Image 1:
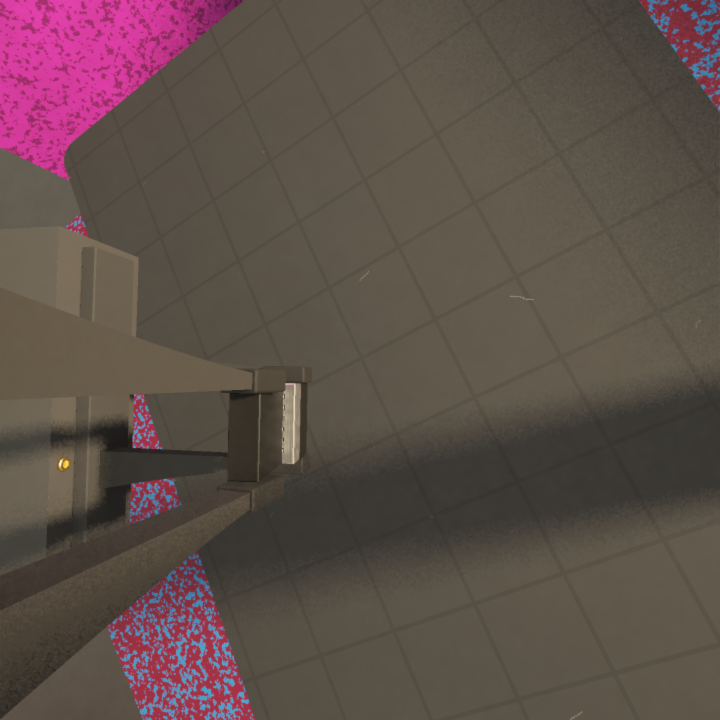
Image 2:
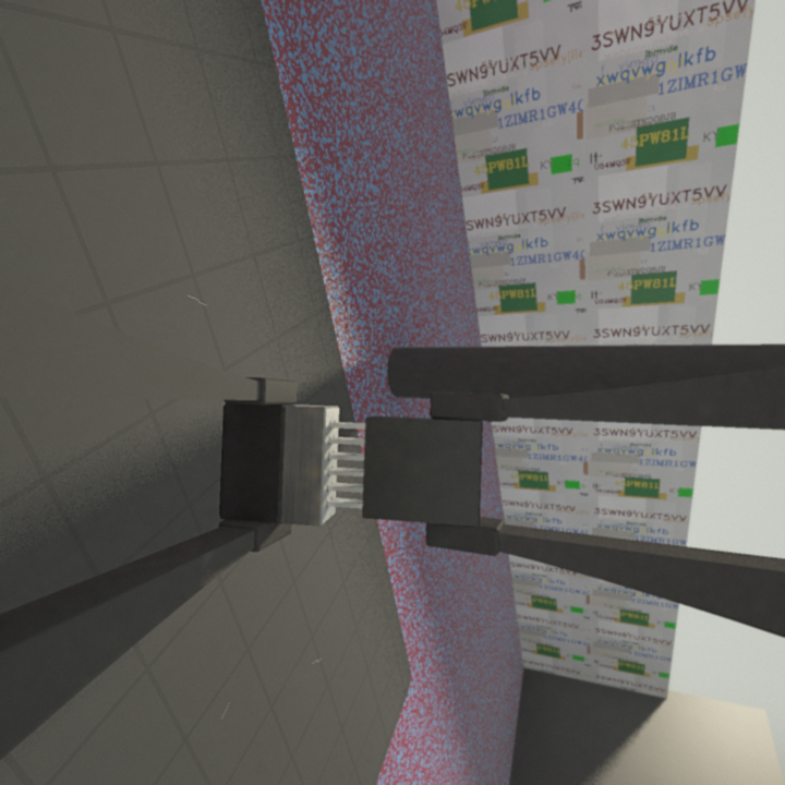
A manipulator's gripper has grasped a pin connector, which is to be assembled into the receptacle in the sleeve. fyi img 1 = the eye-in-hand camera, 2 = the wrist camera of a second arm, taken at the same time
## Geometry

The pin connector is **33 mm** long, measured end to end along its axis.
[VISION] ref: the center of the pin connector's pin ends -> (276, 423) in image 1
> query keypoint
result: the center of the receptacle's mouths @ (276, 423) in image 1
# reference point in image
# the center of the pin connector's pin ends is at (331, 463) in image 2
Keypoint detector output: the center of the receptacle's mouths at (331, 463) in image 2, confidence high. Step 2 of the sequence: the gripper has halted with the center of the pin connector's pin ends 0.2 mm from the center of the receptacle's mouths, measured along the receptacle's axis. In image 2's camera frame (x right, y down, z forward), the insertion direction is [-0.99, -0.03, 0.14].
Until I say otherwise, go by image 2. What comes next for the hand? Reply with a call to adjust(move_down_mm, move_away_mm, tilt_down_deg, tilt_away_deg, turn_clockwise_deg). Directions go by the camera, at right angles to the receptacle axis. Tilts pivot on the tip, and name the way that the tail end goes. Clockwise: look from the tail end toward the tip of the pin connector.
adjust(0.0, 0.0, 0, 0, 0)
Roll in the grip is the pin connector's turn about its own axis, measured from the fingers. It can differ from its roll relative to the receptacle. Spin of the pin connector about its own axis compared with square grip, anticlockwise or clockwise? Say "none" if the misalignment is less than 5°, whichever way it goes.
none
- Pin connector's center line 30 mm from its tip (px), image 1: (247, 435)
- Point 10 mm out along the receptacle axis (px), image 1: (268, 426)
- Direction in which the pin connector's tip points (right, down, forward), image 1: [0.06, 0.04, 1.00]
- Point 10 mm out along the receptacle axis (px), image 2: (374, 465)
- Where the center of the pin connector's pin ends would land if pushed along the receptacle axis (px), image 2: (331, 463)
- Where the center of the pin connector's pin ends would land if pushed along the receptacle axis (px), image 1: (276, 423)
